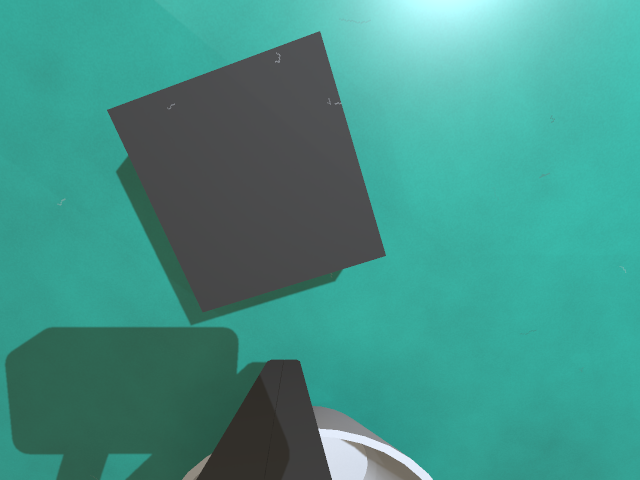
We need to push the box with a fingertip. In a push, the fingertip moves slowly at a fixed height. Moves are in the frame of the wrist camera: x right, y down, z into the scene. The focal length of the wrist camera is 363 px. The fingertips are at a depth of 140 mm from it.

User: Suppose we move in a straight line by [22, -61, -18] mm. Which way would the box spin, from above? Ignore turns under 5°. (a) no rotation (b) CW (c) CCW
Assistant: c

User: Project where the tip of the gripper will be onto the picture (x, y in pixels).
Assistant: [345, 201]

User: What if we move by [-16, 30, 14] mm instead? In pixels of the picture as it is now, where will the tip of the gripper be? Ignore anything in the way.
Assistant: [248, 424]

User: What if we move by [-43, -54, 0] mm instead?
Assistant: [172, 223]

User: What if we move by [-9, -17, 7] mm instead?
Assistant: [263, 316]
